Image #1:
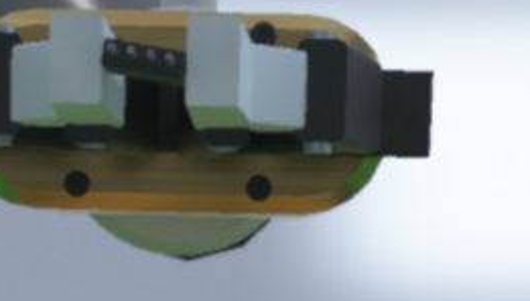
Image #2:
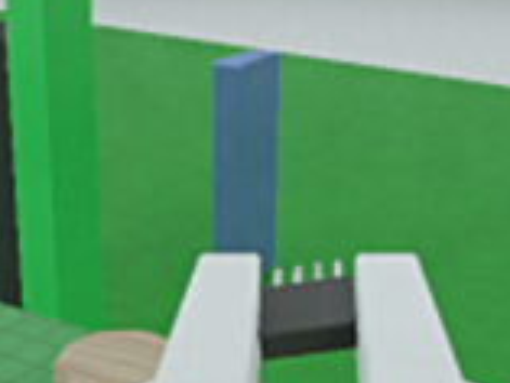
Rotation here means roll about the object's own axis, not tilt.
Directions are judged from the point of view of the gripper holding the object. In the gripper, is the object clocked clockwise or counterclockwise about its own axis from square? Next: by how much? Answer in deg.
Counterclockwise, 8.7 deg

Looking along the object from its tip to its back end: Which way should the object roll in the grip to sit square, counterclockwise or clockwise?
Counterclockwise
